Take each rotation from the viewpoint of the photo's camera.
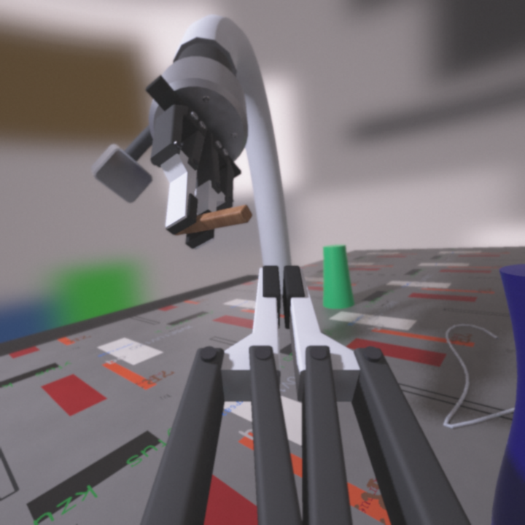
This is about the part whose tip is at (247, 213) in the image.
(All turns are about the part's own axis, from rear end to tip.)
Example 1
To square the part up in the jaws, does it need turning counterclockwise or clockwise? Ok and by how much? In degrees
counterclockwise, 18°

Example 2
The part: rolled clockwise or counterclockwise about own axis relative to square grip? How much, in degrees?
clockwise, 18°
